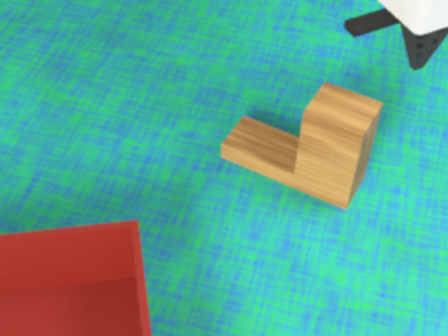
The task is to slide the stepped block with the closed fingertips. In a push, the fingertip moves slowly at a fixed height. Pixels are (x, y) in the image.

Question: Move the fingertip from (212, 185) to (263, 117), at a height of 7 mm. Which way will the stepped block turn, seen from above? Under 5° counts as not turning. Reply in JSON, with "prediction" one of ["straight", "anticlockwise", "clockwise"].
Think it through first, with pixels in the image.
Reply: In the image, it goes mostly up.
The center of mass is at (320, 147). Projected to the push's height, it's at (316, 170).
The push's line passes left of the center of mass.
Pushing up, left of the center of mass, turns it clockwise.
Answer: {"prediction": "clockwise"}
